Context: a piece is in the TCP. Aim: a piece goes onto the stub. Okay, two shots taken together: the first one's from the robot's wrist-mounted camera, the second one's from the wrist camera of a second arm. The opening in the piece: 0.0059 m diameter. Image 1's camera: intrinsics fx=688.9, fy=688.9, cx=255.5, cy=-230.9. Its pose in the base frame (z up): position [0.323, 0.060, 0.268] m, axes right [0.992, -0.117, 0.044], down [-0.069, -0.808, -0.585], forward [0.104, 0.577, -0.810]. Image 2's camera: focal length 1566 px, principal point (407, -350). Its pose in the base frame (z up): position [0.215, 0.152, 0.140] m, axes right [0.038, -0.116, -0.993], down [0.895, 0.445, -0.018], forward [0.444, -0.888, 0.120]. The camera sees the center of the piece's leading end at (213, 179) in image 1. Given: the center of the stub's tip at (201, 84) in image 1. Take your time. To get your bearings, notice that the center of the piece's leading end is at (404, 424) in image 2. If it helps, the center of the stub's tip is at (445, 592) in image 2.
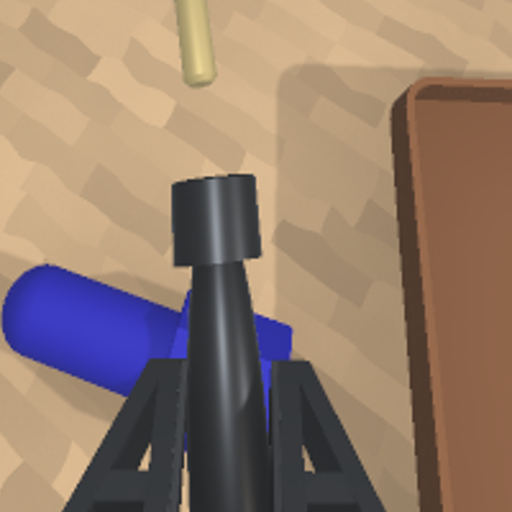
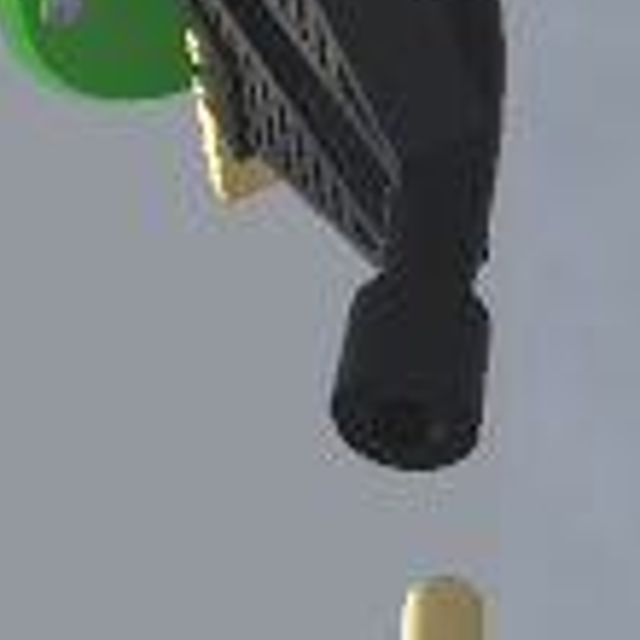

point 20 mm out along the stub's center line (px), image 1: (220, 233)
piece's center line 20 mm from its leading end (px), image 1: (223, 362)
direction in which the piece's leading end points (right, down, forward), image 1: [-0.10, -0.82, 0.56]
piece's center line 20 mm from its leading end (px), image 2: (435, 224)
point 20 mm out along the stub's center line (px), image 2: (455, 362)
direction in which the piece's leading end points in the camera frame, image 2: [-0.14, 0.46, -0.88]
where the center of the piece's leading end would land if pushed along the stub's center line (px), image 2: (391, 590)
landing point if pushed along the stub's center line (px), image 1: (200, 77)
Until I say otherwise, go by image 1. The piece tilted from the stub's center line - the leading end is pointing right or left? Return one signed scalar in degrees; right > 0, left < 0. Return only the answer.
5
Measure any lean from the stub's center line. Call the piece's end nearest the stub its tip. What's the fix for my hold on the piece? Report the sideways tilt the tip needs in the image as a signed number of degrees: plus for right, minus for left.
-5°
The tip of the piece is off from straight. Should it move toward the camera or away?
away
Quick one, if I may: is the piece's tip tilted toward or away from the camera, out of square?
Toward
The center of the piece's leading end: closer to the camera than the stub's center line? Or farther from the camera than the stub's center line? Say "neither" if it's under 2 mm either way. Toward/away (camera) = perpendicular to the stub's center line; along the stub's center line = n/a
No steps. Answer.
closer
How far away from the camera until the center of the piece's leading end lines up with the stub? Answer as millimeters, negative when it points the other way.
3.8
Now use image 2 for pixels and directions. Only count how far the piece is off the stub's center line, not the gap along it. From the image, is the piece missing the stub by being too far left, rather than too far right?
Yes
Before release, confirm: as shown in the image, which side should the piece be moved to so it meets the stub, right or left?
Right
